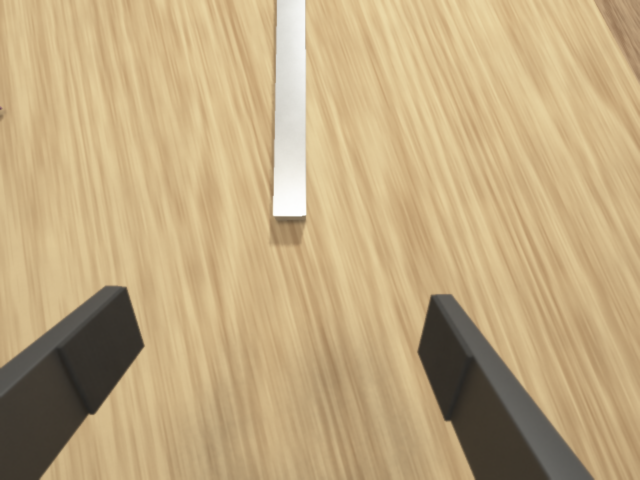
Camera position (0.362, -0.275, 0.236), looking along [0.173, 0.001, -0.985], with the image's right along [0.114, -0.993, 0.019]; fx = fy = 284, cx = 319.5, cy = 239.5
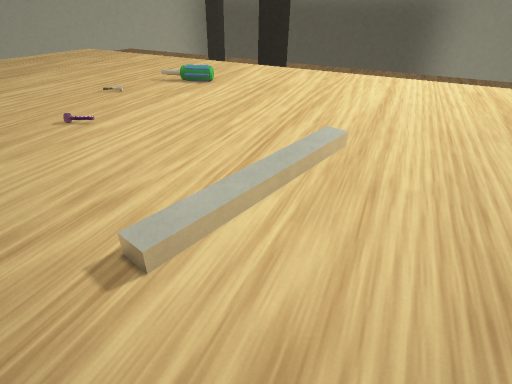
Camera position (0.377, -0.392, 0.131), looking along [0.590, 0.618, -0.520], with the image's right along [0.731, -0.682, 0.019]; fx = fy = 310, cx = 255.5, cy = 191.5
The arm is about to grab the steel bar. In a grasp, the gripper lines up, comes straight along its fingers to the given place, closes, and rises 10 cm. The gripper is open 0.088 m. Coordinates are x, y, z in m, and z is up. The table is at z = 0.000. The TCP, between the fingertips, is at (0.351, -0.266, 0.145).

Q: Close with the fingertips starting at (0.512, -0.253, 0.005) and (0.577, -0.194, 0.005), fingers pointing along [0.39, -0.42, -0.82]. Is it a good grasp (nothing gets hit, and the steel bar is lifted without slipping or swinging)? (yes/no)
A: no
